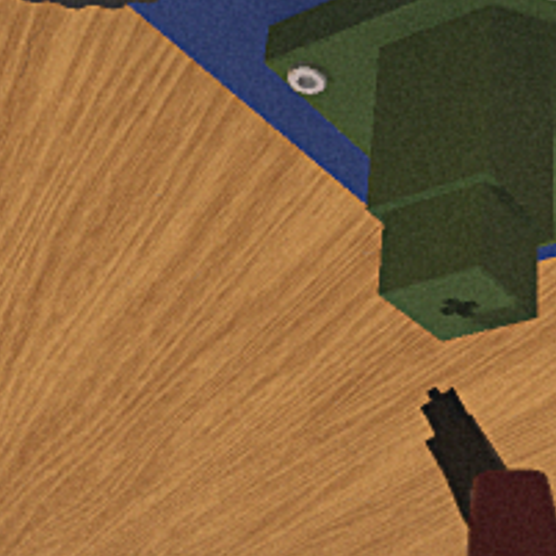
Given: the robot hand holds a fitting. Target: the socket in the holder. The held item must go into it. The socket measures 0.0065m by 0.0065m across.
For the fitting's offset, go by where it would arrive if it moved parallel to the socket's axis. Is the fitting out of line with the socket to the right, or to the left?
left
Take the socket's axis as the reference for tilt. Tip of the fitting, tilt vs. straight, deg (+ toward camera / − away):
-28°
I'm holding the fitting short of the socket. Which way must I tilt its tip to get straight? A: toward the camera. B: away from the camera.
A
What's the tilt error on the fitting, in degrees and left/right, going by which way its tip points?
20° left
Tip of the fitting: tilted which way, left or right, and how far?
20° to the left
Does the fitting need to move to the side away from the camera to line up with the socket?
No
